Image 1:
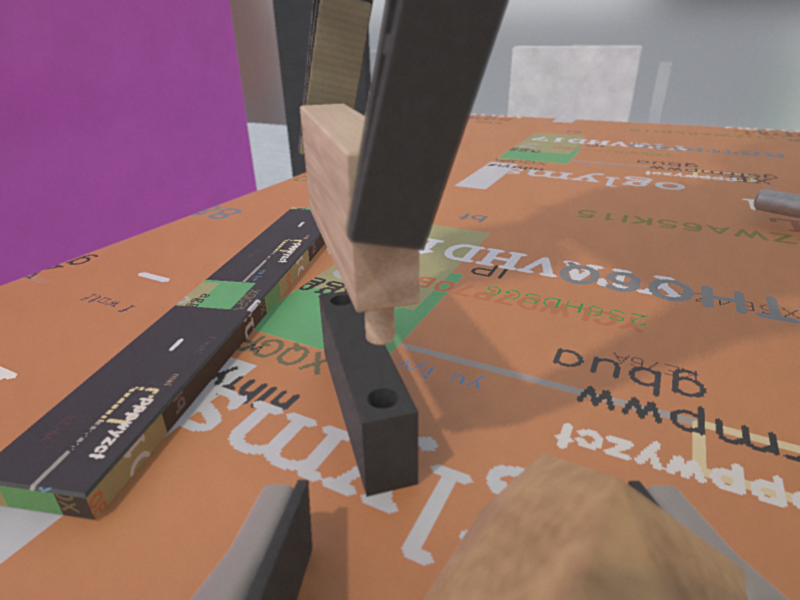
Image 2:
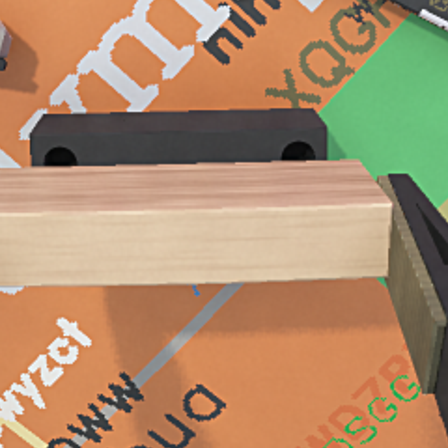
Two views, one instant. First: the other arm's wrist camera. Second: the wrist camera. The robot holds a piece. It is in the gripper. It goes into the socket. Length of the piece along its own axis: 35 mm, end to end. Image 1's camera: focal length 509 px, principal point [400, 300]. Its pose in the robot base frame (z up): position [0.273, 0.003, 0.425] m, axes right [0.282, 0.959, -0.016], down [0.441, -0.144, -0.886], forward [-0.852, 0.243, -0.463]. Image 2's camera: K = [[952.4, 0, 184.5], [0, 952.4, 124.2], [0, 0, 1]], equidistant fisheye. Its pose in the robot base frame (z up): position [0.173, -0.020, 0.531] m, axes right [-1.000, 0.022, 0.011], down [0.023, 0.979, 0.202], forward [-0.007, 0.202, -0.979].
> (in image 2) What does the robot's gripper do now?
It's lined up and straight, so guide it straight in.
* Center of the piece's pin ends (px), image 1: [355, 288]
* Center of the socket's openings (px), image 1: [359, 341]
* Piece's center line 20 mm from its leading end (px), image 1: [350, 201]
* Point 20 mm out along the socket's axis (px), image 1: [354, 263]
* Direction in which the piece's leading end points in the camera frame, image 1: [0.02, 0.89, 0.46]
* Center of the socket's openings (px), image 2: [179, 160]
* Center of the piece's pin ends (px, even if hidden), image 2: [179, 180]
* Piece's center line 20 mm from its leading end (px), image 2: [180, 214]
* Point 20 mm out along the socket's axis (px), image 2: [179, 190]
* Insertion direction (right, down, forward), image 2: [-0.01, -0.20, 0.98]
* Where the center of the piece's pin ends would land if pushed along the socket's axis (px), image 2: [179, 160]
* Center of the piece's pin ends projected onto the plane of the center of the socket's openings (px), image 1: [359, 341]
